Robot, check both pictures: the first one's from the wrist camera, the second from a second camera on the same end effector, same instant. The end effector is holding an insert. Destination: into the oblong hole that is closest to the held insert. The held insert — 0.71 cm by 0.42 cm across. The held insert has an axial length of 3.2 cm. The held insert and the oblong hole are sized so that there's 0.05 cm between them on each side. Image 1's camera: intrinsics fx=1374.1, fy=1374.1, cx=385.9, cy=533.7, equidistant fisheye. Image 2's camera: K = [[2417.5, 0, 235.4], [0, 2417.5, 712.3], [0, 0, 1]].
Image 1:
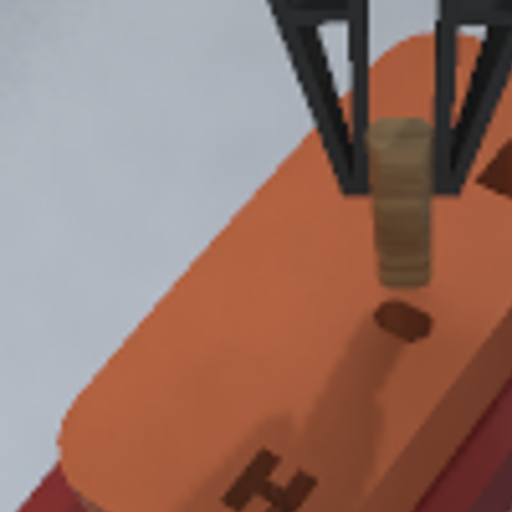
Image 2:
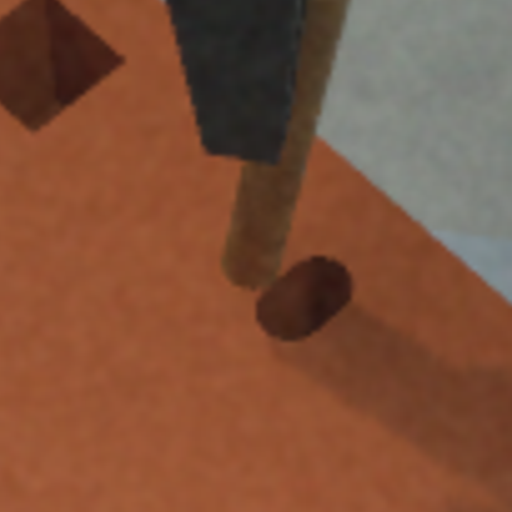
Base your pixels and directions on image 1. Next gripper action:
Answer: Tilt the insert's top 2 degrees left and 7 degrees to the far side, pivoting on its lower end. Roll it 35 degrees clockwise, as seen from its top. Move the insert 1 mm left and 4 mm to the near side. Then slide it straight in.
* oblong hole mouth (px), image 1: (403, 320)
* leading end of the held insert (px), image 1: (404, 274)
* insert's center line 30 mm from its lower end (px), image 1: (399, 142)
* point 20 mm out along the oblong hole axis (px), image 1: (391, 225)
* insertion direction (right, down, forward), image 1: [0.08, 0.42, 0.90]
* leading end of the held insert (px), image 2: (254, 247)
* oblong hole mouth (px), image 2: (304, 298)
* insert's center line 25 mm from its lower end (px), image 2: (309, 23)
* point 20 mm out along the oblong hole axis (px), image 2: (311, 138)
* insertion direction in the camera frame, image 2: [0.00, 0.36, 0.93]
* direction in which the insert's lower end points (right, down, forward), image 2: [-0.13, 0.38, 0.92]
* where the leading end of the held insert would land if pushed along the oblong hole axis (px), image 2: (254, 283)
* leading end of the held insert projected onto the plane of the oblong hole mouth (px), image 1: (407, 295)
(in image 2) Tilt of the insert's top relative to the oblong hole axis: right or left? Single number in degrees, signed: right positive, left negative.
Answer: 8
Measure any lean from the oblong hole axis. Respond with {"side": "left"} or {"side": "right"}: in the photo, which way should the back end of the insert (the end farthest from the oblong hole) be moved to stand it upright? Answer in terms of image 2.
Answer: {"side": "left"}
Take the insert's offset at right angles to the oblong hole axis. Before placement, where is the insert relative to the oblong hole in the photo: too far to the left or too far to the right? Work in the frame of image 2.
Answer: It's too far to the left.
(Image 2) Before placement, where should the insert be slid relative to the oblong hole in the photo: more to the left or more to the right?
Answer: It should be slid more to the right.
